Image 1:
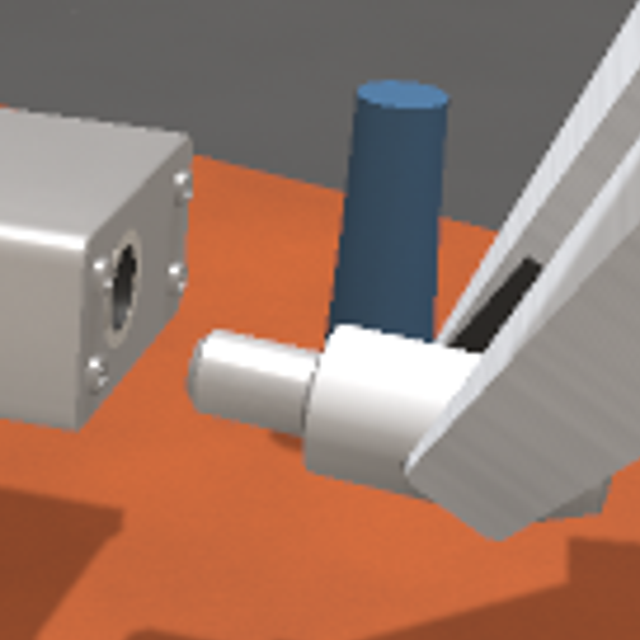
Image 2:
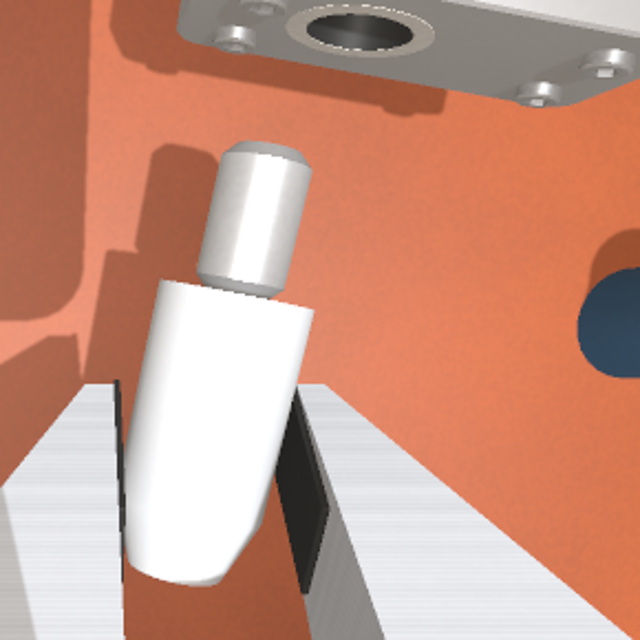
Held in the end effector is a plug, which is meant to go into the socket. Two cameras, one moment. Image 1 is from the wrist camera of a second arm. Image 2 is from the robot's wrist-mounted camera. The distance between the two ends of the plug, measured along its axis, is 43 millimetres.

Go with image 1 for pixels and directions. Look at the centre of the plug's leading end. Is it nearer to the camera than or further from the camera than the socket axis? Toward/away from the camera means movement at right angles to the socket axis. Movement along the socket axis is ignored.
Nearer
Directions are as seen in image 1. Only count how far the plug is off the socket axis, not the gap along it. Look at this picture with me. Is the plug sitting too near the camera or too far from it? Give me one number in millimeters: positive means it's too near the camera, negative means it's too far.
+2.4 mm
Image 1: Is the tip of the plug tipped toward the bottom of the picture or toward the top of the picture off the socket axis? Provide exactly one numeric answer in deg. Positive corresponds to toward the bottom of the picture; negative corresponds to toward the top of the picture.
-3
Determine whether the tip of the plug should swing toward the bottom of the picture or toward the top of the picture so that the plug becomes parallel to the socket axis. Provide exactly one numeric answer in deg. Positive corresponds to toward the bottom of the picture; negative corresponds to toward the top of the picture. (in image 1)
3
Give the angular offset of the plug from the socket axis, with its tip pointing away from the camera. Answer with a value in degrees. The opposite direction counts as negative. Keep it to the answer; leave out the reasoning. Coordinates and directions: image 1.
1
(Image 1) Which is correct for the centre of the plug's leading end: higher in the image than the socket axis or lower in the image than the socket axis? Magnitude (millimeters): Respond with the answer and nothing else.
6.9 mm lower
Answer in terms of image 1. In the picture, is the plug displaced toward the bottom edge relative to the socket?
Yes
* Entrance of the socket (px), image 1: (122, 288)
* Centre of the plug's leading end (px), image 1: (196, 368)
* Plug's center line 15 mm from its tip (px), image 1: (335, 400)
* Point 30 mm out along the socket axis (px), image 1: (403, 333)
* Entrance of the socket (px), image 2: (359, 32)
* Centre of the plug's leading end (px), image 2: (269, 148)
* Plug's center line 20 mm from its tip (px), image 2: (223, 354)
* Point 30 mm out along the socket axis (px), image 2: (295, 369)
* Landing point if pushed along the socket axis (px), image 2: (288, 41)
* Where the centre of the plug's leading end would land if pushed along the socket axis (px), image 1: (106, 352)
